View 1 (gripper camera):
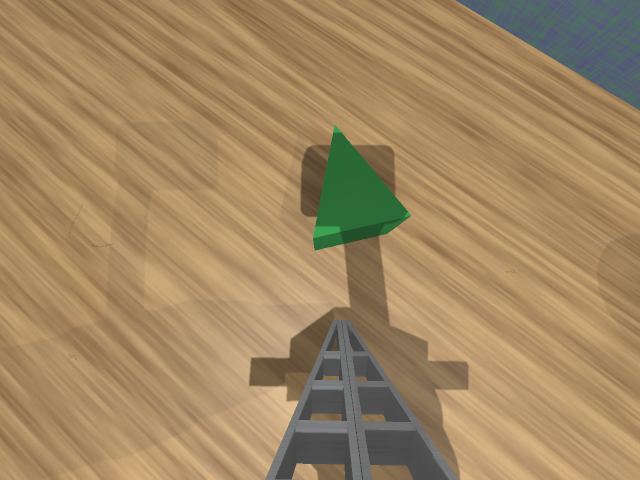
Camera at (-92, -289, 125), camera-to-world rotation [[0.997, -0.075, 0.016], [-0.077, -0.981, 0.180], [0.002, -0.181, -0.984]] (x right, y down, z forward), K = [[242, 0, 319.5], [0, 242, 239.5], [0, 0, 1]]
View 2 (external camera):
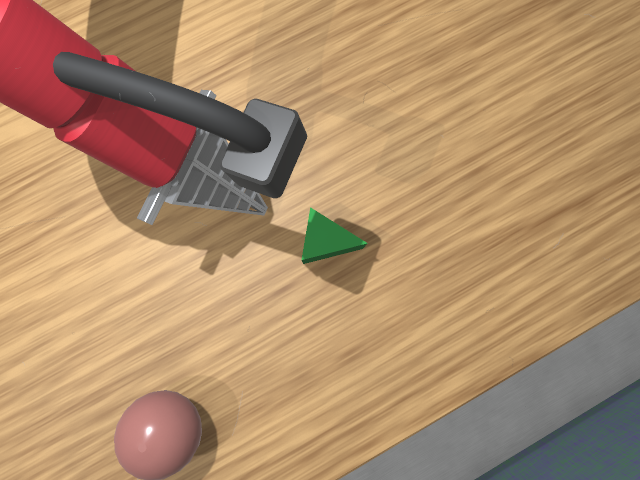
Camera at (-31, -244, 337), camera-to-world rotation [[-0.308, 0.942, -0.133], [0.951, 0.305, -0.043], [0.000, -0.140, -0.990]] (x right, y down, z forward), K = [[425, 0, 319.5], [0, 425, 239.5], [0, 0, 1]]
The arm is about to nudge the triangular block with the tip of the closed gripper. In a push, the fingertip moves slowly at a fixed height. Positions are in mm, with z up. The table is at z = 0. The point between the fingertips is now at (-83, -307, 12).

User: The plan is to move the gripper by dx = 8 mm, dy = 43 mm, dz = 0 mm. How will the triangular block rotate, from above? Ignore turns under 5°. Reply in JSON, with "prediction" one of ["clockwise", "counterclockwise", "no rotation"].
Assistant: {"prediction": "no rotation"}

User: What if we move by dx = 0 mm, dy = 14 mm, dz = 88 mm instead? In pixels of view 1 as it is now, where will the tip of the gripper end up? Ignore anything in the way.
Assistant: (404, 322)

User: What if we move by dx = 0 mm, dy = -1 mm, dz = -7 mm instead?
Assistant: (340, 325)
